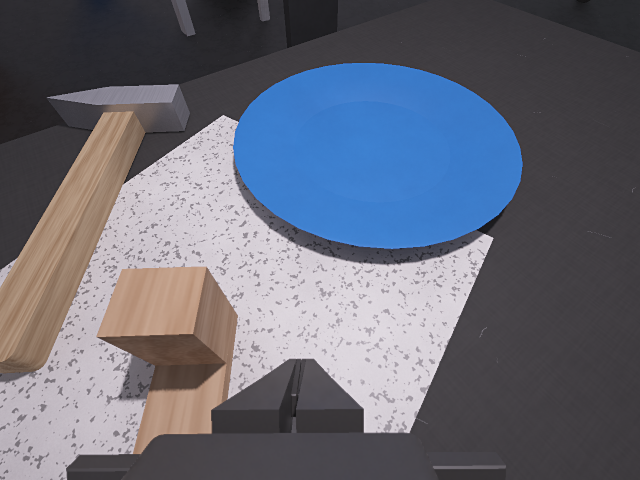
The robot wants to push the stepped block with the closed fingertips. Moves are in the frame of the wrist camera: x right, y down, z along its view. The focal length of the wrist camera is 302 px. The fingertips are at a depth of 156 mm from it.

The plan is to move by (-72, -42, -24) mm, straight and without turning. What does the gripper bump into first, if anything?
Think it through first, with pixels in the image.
Path of the gripper's tip: (301, 367) to (135, 293)
Height above the table: 13 mm to 56 mm
After 34 mm, a finger hits the stepped block at (199, 339).
Answer: The stepped block
